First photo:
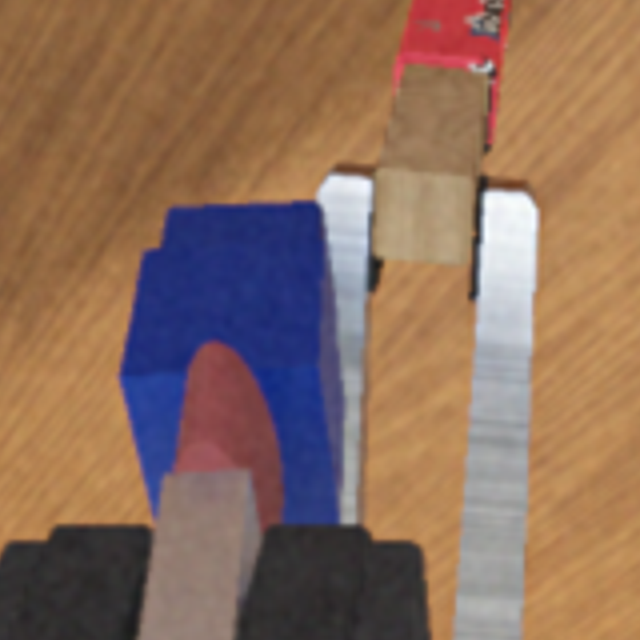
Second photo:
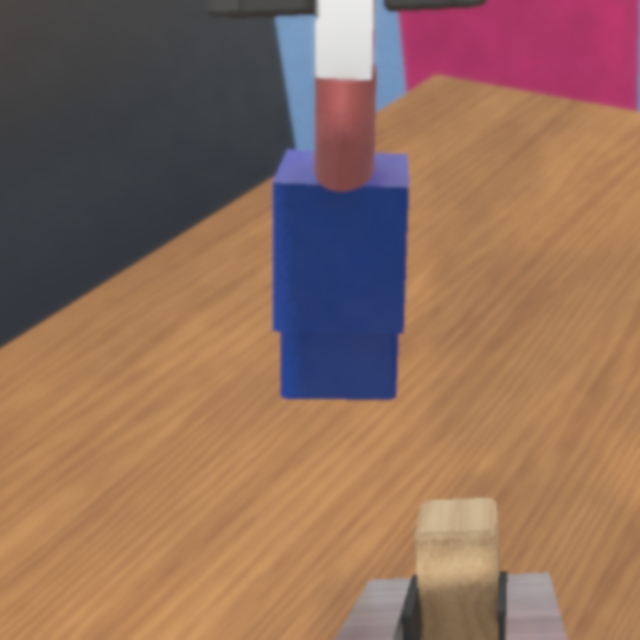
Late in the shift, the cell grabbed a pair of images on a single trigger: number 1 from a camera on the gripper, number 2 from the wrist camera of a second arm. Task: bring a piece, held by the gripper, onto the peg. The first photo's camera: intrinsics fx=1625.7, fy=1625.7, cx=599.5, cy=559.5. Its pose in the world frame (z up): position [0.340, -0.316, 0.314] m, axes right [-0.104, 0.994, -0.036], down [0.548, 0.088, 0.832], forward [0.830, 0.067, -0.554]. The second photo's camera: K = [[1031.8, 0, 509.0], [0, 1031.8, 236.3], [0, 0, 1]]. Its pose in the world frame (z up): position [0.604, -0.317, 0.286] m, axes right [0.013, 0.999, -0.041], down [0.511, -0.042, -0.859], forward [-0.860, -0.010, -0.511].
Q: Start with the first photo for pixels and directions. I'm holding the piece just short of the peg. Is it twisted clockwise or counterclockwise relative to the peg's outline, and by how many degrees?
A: Counterclockwise, 6 degrees.
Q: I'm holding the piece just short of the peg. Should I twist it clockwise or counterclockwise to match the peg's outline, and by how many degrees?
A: Clockwise, 6 degrees.
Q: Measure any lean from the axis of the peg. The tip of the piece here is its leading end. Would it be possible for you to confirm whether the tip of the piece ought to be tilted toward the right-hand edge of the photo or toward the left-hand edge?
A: It ought to be tilted toward the right-hand edge.
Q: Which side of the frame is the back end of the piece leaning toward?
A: Right
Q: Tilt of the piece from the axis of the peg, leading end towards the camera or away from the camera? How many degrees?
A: 4° towards
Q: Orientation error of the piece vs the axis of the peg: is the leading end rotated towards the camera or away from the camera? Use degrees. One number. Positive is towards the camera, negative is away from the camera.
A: 4
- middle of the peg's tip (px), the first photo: (422, 221)
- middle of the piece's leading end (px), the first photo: (255, 268)
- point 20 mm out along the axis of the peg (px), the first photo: (406, 298)
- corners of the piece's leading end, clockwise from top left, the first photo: (163, 205), (323, 198), (340, 328), (190, 335)
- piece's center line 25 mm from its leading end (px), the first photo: (240, 405)
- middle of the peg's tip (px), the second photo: (456, 514)
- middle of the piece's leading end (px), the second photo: (341, 376)
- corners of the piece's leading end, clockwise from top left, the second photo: (289, 353), (396, 354), (396, 401), (278, 400)
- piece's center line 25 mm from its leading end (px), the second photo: (343, 221)
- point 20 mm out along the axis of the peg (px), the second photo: (449, 393)
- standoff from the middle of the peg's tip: 22.4 mm
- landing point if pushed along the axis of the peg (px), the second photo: (351, 509)
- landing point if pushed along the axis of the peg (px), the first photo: (285, 184)
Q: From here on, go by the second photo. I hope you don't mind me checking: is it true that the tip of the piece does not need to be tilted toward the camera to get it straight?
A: No
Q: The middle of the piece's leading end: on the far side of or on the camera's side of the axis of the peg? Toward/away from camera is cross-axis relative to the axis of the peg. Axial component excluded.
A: far side
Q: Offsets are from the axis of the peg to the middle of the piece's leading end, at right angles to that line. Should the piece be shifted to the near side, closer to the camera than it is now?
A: Yes
